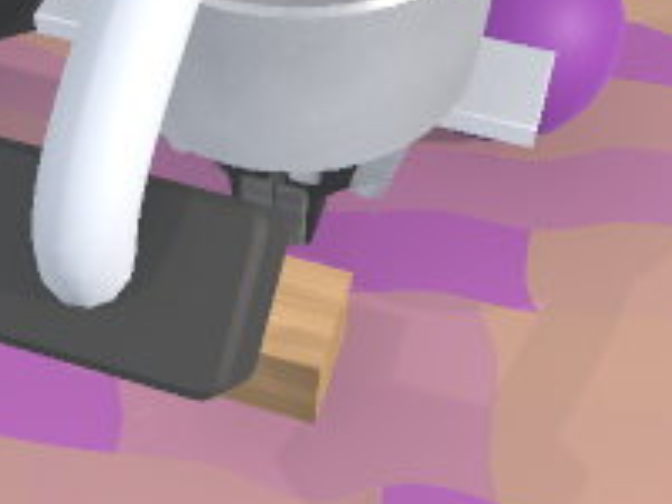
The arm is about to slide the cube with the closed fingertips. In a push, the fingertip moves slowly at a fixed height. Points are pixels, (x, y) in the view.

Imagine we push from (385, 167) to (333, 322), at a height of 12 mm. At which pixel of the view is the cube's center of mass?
(278, 334)

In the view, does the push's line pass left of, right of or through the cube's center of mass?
Right of it

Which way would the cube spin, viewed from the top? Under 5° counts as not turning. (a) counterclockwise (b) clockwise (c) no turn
b
